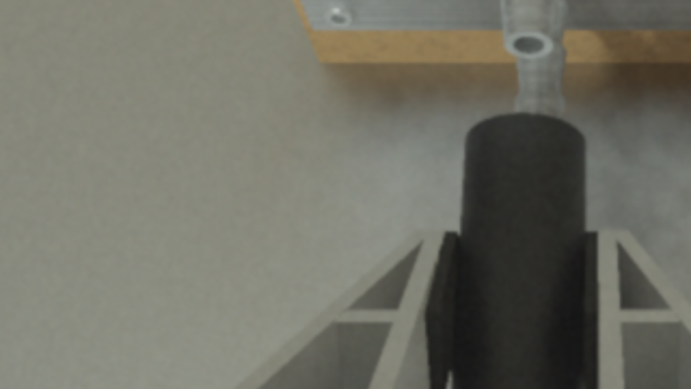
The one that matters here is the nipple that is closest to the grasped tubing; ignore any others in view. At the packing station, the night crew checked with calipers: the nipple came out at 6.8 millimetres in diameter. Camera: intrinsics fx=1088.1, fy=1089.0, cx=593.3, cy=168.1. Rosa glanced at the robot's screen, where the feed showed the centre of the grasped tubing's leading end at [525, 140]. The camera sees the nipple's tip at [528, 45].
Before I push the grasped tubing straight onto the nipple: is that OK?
Yes. It's lined up and straight, so slide it straight on.
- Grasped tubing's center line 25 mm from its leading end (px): [518, 380]
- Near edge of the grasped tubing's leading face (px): [526, 111]
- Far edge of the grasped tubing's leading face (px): [525, 167]
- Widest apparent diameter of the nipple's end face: 49 px
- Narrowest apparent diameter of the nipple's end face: 26 px
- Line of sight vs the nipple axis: 58°
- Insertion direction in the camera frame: [0.00, -0.90, 0.44]
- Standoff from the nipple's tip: 12 mm
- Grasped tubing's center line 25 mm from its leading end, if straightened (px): [518, 380]
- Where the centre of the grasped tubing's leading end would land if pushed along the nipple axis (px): [528, 45]
